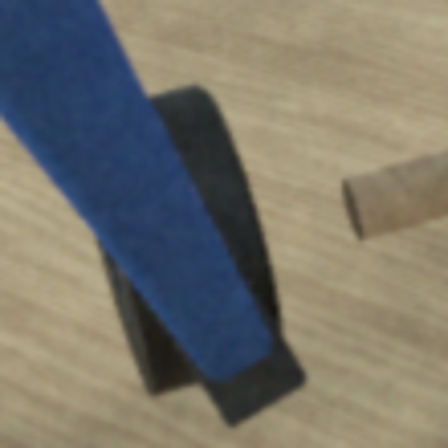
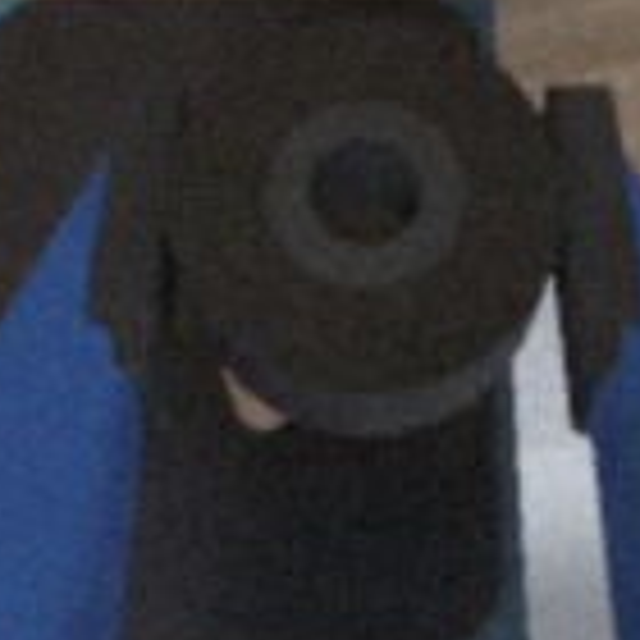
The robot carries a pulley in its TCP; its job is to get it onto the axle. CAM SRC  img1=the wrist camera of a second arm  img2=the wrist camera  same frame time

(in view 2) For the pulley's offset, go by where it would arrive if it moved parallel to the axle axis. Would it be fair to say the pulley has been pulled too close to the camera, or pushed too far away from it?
pushed

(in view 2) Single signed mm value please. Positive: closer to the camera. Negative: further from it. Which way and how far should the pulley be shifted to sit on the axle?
2

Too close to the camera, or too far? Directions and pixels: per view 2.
Too far.

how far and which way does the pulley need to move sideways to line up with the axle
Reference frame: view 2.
13 mm left

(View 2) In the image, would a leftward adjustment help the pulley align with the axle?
Yes
